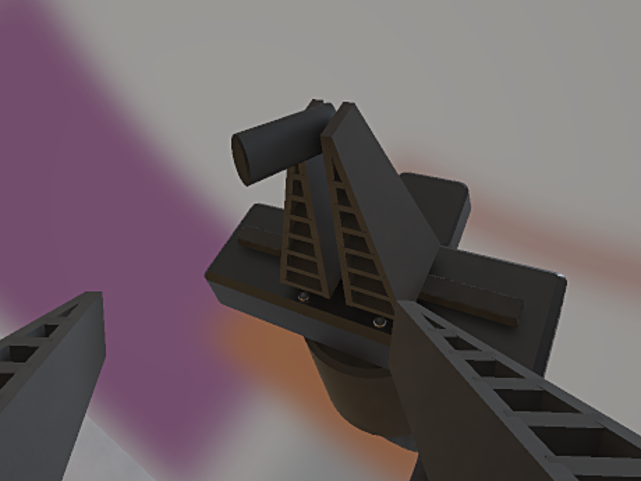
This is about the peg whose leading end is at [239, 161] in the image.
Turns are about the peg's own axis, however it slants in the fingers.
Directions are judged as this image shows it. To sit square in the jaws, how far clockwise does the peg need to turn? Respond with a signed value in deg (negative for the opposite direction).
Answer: 15.7
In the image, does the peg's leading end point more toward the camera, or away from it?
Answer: Toward
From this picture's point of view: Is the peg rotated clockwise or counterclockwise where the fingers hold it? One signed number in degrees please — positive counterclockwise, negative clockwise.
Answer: 15.7
